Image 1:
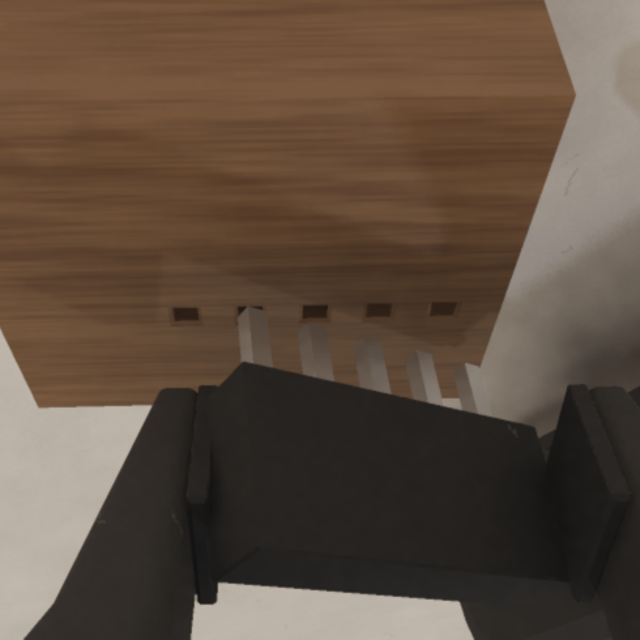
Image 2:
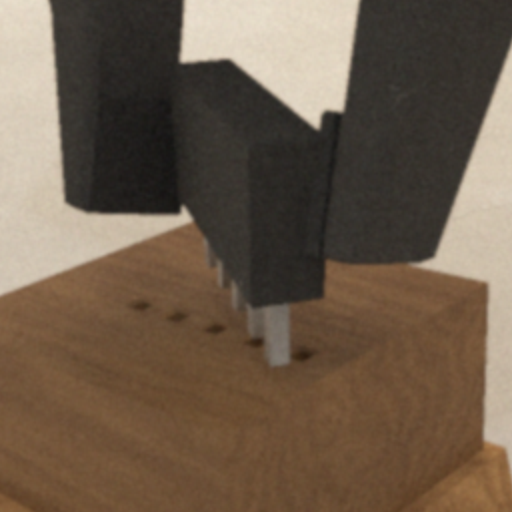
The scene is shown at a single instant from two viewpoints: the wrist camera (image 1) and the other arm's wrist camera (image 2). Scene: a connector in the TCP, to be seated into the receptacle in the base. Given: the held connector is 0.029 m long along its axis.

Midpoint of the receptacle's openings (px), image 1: (315, 314)
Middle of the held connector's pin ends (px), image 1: (366, 343)
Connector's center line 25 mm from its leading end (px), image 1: (404, 545)
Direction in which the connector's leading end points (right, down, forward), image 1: [-0.11, -0.80, 0.59]
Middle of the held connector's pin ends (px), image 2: (243, 307)
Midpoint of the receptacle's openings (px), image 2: (215, 326)
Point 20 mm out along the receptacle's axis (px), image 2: (202, 189)
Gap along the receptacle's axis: 4.4 mm
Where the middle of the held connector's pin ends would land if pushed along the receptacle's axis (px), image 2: (245, 336)
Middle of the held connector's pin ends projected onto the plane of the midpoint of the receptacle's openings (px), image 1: (363, 314)

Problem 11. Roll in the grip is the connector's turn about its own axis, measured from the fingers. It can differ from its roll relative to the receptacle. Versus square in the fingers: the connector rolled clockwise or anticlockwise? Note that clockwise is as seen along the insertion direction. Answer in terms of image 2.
Clockwise

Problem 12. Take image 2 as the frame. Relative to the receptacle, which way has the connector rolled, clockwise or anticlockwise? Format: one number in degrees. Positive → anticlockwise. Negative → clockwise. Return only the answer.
-31

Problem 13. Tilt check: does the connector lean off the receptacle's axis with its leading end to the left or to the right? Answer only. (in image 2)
Left

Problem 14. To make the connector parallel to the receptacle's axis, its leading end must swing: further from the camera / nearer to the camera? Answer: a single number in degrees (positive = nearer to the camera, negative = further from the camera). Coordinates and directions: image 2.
+3

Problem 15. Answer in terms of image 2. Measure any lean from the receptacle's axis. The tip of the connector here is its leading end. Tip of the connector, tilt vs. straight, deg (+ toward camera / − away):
-3°

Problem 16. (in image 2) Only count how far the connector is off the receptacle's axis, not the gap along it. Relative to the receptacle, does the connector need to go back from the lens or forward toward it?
Back from the lens, 4.5 mm.

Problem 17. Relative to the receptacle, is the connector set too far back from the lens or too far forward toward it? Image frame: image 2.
Too far forward toward the lens, 4.5 mm.
